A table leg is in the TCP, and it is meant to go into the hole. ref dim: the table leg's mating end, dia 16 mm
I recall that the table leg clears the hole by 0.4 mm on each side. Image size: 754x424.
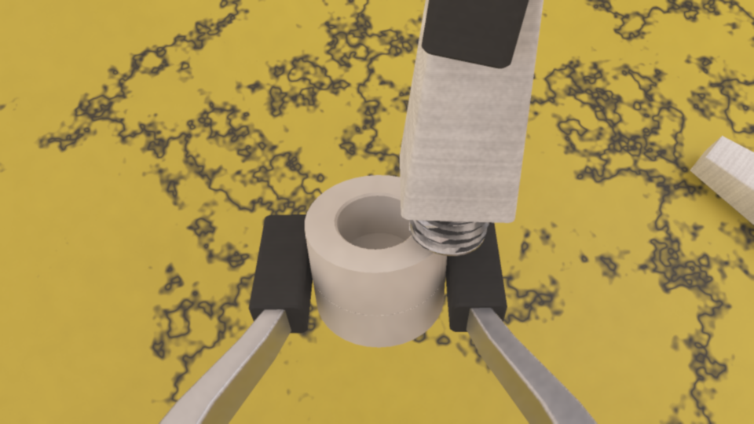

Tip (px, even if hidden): (447, 229)
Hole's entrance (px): (376, 219)
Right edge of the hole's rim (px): (416, 219)
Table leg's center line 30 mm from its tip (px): (466, 101)
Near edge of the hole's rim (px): (374, 247)
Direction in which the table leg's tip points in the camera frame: [-0.03, 0.74, 0.67]

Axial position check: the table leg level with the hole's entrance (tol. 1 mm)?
Yes
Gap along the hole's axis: 0.6 mm
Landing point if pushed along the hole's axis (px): (447, 232)

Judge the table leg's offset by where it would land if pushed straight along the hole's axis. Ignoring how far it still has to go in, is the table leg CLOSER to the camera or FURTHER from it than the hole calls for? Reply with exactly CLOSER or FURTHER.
CLOSER

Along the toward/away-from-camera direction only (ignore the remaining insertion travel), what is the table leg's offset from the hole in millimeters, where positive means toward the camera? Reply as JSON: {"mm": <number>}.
{"mm": 3.7}

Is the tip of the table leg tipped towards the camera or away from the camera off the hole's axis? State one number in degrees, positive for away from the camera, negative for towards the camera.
1
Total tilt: 3°
